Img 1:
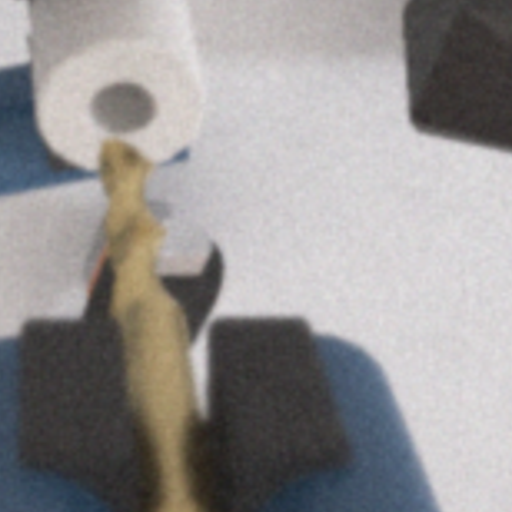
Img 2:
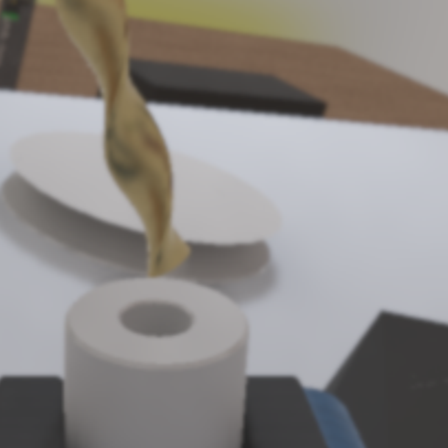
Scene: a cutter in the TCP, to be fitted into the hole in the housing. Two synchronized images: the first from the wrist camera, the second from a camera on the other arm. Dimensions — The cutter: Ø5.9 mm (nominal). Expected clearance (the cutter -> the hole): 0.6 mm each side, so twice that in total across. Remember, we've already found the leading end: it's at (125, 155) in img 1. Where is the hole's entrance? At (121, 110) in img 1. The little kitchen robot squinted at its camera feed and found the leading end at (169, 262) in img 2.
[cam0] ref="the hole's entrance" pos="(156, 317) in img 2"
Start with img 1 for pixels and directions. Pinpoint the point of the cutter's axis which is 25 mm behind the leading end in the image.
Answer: (141, 270)
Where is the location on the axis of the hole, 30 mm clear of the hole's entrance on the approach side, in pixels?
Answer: (154, 321)
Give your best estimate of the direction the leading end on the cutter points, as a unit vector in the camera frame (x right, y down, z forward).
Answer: [0.00, -0.31, 0.95]
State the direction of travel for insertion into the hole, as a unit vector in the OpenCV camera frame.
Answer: [-0.05, -0.57, 0.82]
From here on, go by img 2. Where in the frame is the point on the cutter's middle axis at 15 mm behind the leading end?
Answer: (125, 118)
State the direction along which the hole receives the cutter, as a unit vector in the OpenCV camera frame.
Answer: [0.00, 0.93, 0.37]
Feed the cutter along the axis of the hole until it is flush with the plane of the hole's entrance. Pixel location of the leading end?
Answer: (166, 319)
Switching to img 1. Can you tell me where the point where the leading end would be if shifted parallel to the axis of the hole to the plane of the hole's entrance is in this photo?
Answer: (120, 117)
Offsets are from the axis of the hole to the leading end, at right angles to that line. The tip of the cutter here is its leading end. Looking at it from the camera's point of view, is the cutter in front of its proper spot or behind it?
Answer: behind
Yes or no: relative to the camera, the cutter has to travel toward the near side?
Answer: Yes
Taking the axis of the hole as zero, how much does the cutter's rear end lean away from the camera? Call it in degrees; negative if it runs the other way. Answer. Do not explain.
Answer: -17
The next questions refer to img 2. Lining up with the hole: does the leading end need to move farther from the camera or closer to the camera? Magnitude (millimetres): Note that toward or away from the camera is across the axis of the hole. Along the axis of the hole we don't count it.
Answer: 0.2 mm farther
